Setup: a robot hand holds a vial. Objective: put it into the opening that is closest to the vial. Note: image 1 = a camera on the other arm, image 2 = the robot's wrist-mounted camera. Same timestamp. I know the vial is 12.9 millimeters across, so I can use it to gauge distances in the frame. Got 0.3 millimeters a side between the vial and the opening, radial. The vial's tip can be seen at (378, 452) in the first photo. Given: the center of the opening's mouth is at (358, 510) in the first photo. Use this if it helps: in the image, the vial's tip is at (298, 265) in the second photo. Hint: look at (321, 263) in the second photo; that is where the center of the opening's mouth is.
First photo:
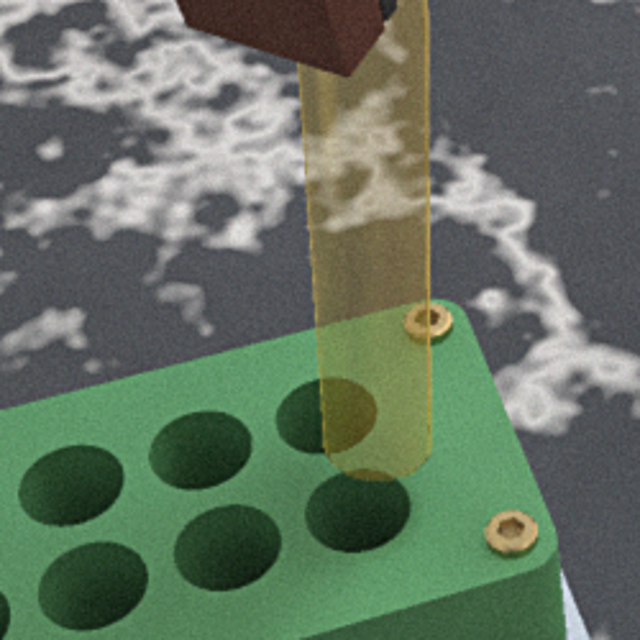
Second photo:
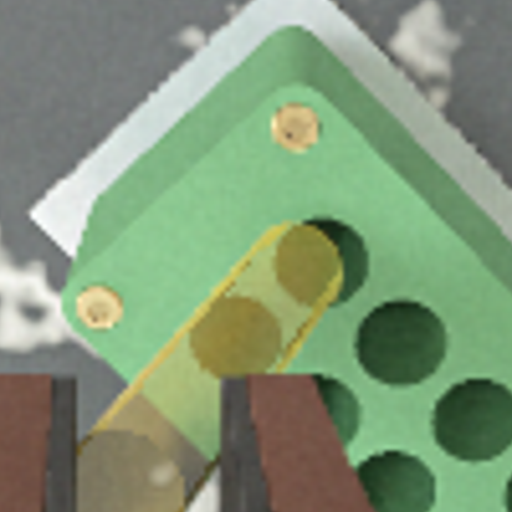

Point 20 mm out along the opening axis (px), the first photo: (327, 402)
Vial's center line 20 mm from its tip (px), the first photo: (372, 307)
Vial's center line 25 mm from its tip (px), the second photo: (247, 331)
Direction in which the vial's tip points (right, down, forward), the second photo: [0.35, -0.32, 0.88]
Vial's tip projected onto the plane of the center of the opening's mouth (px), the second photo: (297, 245)
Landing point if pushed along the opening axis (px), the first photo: (389, 497)
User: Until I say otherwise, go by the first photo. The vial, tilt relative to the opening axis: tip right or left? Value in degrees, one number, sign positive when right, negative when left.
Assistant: -10
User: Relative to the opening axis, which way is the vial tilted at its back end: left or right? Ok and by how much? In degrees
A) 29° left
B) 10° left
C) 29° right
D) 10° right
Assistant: D
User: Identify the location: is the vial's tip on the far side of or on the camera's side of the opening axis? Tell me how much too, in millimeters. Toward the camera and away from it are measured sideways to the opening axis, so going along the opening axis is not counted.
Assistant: 0.8 mm to the far side
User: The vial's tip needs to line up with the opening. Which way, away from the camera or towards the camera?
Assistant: Towards
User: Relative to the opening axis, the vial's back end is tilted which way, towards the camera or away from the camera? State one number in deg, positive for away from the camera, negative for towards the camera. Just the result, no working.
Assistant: +12
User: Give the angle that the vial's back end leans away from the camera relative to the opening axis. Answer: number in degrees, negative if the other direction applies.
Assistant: +12
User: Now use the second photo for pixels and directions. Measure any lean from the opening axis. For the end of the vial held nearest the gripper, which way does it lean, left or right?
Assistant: left
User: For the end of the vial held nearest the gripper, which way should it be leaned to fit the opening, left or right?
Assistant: right
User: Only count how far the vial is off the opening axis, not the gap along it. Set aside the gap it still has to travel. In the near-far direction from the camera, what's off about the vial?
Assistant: It's too near the camera.
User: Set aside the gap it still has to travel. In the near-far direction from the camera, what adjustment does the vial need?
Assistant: Move it farther from the camera.
